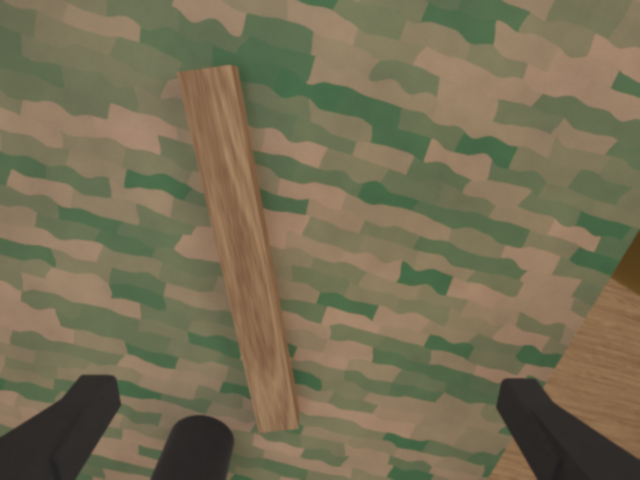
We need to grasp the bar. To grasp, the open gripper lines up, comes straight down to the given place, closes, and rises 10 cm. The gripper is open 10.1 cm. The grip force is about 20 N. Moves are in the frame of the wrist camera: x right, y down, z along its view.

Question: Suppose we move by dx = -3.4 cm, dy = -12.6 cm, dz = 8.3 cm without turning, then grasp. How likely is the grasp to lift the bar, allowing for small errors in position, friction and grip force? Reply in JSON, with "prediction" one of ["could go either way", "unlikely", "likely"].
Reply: {"prediction": "could go either way"}

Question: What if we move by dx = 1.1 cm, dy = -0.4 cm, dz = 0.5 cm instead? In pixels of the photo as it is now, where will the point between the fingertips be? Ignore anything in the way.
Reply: [351, 371]

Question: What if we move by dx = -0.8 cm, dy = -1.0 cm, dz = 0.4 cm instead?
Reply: [283, 350]
